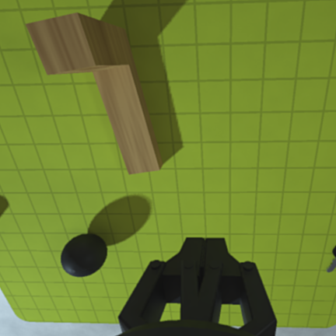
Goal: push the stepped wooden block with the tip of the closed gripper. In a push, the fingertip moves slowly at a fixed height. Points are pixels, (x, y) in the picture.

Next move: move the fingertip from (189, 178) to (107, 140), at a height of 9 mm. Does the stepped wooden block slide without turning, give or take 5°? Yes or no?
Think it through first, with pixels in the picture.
In the picture, it goes mostly left.
The center of mass is at (111, 85). Projected to the push's height, it's at (117, 84).
The push's line passes below the center of mass.
Pushing left, below the center of mass, turns it clockwise.
Answer: No
